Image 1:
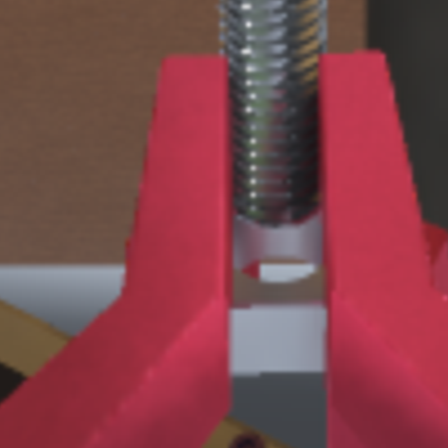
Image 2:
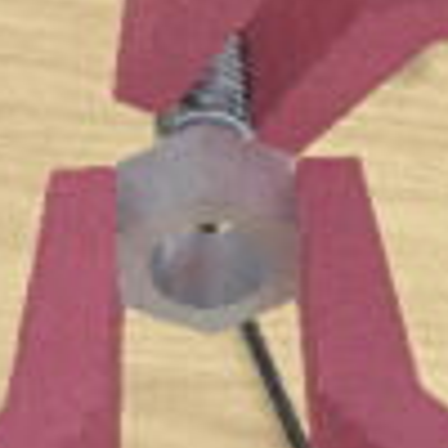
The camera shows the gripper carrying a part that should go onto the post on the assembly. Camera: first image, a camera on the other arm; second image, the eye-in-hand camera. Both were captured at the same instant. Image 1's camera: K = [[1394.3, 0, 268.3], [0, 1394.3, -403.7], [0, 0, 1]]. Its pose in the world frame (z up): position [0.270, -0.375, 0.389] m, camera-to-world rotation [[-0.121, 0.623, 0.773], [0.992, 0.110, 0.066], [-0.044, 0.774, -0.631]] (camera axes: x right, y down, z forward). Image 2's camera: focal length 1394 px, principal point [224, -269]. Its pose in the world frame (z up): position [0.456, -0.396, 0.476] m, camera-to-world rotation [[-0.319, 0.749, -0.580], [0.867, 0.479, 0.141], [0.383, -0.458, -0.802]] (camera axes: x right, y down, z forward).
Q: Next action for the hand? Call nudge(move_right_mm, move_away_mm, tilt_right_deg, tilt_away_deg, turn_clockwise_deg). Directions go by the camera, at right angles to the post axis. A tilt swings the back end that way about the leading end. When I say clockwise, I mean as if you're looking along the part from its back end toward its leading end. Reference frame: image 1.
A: nudge(0.0, 0.1, 0, 0, 0)
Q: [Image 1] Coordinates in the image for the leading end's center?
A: [278, 235]
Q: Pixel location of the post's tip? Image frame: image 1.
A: [277, 192]
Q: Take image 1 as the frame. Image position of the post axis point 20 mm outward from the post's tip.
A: [280, 345]
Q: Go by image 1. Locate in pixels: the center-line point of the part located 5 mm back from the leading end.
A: [279, 274]
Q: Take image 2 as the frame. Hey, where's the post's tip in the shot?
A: [204, 150]
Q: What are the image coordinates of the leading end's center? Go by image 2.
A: [206, 192]
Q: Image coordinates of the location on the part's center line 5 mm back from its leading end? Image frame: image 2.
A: [208, 235]
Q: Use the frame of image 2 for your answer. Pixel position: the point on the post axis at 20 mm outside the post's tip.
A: [210, 329]
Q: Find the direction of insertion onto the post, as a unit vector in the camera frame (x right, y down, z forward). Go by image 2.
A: [-0.04, -0.49, 0.87]
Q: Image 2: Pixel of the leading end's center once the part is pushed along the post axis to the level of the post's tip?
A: [204, 149]
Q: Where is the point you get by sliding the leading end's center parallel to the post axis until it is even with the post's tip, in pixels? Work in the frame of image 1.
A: [277, 193]
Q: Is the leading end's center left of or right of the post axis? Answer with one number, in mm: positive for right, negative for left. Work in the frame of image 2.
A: 0.1
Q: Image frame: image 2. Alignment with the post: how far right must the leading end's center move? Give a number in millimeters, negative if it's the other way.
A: -0.1
